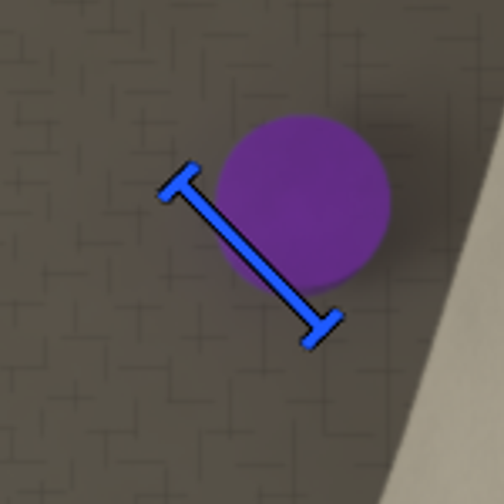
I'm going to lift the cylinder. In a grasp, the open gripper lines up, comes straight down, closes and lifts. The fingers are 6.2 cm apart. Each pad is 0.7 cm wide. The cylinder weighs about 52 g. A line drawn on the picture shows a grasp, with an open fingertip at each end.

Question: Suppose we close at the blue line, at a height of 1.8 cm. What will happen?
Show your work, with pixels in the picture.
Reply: Open fingertips: (178, 182) and (322, 329)
Way in: clear.
The fingers overlap it by 1.0 cm from their tips.
They meet a corner or a slope.
That's too steep for friction to hold.
Answer: It slips out as the fingers close.
